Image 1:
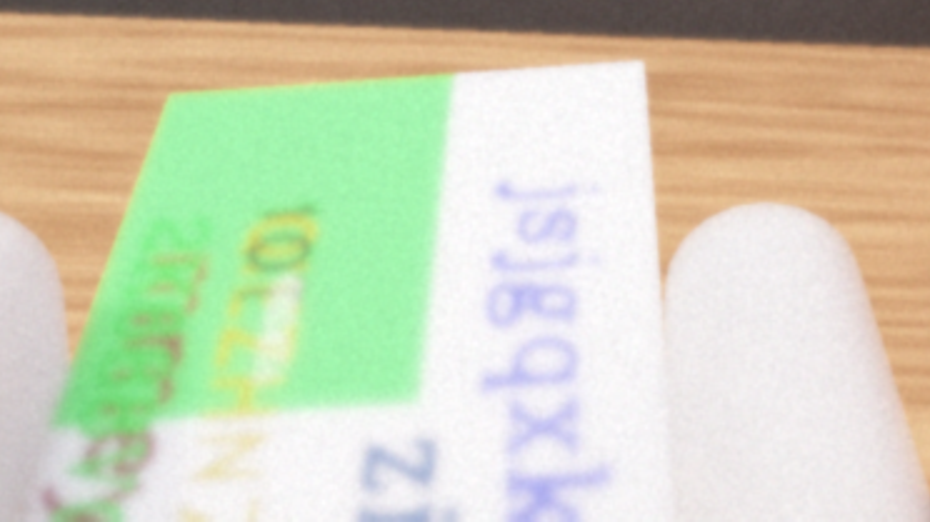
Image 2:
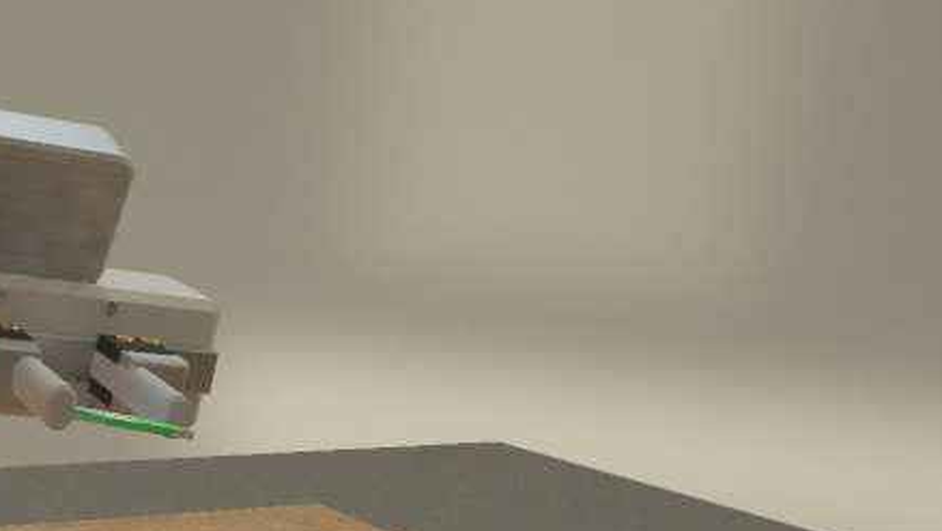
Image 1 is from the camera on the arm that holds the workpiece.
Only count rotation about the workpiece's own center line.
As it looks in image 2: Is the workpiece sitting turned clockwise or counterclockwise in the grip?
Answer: clockwise
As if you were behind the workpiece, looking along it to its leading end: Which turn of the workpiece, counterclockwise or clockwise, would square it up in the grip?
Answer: clockwise
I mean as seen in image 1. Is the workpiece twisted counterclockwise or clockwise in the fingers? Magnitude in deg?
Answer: 4.5° counterclockwise
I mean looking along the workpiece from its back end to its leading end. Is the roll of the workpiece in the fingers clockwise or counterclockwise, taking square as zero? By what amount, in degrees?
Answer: 4.5° counterclockwise
